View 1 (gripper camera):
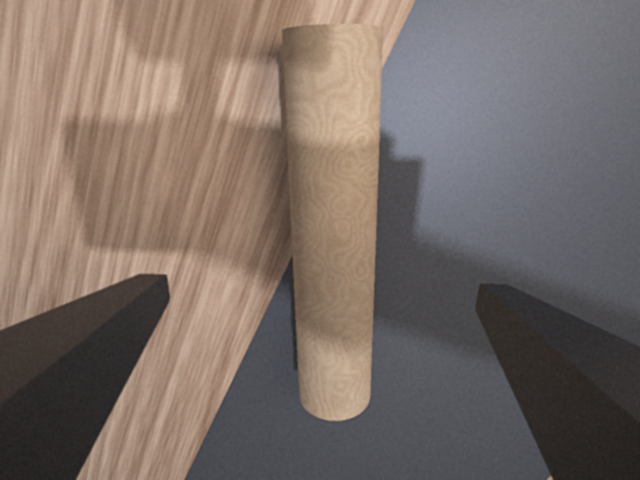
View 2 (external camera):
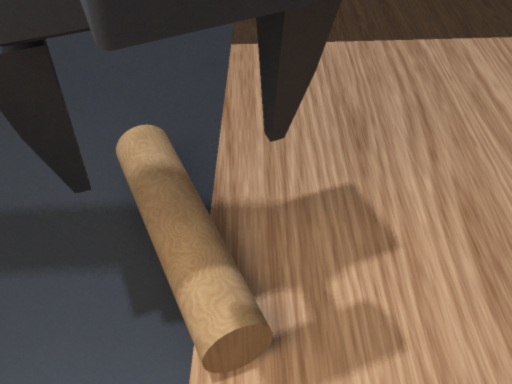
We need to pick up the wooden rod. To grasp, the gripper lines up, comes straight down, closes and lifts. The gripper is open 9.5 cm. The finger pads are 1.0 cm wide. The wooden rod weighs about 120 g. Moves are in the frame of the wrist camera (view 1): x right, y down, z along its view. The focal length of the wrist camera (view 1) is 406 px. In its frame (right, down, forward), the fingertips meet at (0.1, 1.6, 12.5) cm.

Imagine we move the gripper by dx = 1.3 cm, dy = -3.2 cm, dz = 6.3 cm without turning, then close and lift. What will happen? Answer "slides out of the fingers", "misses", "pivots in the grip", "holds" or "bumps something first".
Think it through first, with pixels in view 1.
Open fingertips: (247, 202) and (453, 208)
Their height above the table: 1.2 cm
Way in: clear.
The fingers overlap it by 2.6 cm from their tips.
Width at the pads: 3.7 cm
Once gripped, the pads press on it head-on.
Weight: about 120 g
Center of mass: (333, 243), 1.6 cm horizontally from the middle of where it's gripped
The pads can hold that.
Answer: holds
